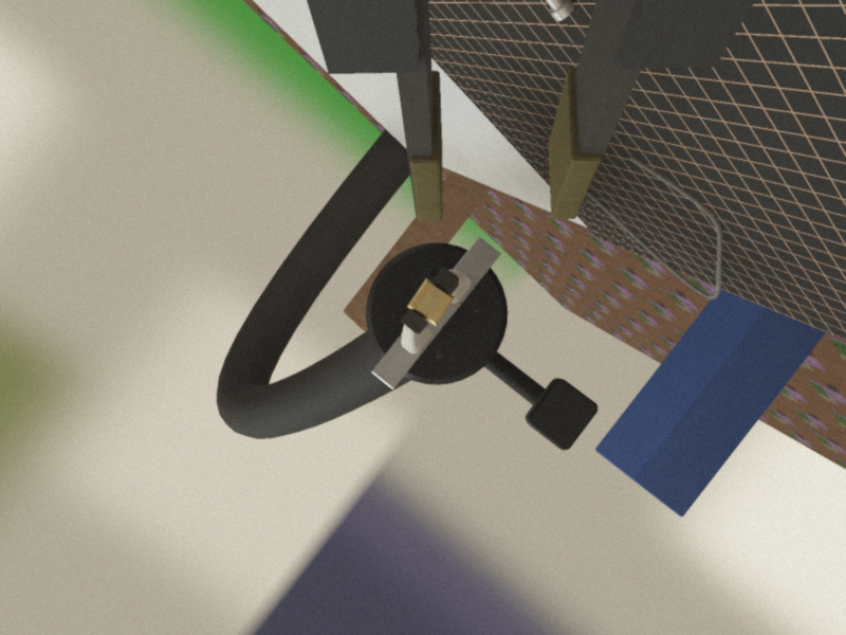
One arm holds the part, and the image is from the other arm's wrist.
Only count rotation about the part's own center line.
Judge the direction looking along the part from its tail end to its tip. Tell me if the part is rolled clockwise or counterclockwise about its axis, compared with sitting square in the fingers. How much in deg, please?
clockwise, 4 deg
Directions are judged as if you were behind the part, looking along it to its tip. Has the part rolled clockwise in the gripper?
yes
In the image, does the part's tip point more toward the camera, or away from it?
toward
